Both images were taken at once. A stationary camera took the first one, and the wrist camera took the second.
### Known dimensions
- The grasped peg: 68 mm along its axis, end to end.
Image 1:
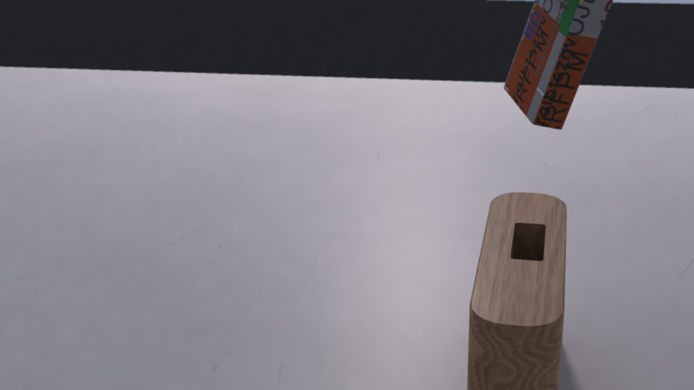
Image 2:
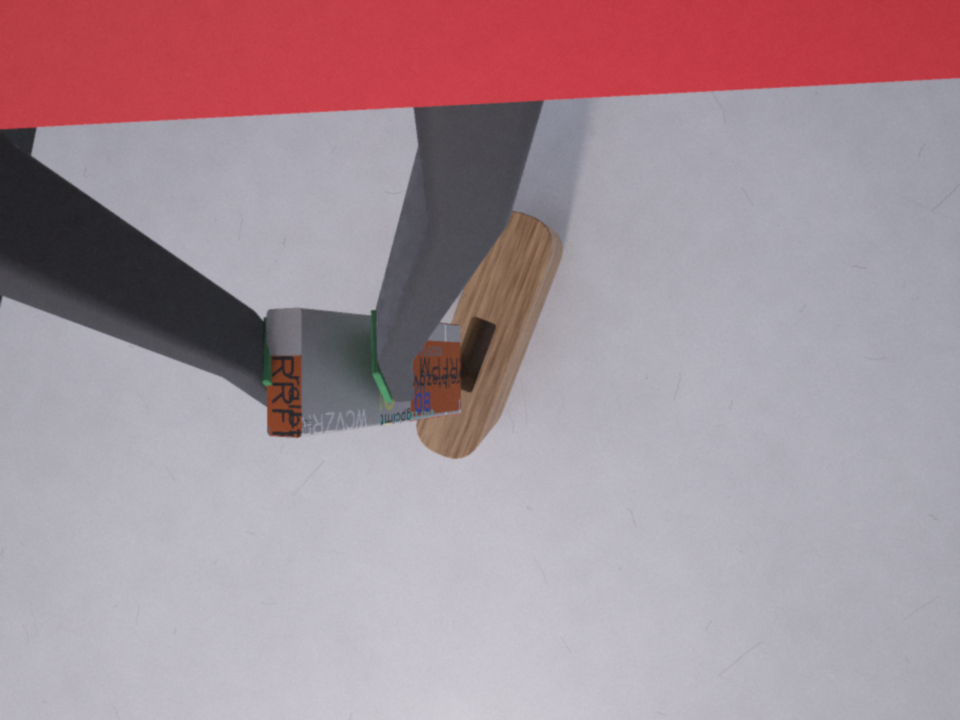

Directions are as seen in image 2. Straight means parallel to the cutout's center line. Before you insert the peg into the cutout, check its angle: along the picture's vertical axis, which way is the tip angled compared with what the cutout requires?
Down
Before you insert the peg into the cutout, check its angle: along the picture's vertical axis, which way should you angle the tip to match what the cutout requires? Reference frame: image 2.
Up
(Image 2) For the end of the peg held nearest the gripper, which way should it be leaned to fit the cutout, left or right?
right
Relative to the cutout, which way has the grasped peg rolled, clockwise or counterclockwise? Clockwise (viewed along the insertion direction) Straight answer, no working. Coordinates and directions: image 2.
counterclockwise
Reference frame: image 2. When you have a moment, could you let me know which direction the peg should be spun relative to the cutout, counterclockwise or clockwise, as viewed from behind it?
Clockwise
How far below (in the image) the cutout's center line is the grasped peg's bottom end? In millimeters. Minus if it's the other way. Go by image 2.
-1
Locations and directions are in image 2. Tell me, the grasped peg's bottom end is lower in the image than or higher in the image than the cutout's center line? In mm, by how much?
1 mm higher
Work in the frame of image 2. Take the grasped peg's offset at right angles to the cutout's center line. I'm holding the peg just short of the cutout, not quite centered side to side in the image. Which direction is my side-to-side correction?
Leftward.
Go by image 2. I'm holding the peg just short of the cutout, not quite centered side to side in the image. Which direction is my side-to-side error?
Rightward.
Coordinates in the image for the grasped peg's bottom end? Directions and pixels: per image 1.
(531, 107)
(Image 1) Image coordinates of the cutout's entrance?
(528, 241)
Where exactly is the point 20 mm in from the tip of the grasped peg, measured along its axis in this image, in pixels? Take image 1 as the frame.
(556, 43)
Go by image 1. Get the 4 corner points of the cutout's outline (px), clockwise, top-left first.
(515, 222), (546, 224), (543, 261), (509, 258)
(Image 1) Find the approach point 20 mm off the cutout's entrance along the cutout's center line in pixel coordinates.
(531, 179)
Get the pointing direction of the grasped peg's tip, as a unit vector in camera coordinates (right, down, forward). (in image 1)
[-0.26, 0.86, 0.43]
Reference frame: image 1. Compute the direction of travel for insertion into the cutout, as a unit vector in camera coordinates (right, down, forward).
[0.02, 0.93, 0.38]
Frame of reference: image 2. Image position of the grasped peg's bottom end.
(446, 369)
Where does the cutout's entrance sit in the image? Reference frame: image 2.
(471, 354)
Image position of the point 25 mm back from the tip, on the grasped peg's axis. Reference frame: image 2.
(399, 370)
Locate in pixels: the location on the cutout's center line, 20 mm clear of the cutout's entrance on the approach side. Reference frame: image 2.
(459, 361)
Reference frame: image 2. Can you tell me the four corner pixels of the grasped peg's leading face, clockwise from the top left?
(432, 325), (460, 324), (460, 414), (433, 413)
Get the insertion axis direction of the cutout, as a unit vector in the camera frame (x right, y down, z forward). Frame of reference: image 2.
[0.20, -0.12, 0.97]
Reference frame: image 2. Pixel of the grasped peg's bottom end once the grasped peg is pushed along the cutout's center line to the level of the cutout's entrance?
(475, 353)
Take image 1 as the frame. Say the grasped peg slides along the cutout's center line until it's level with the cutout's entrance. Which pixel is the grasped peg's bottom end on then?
(524, 242)
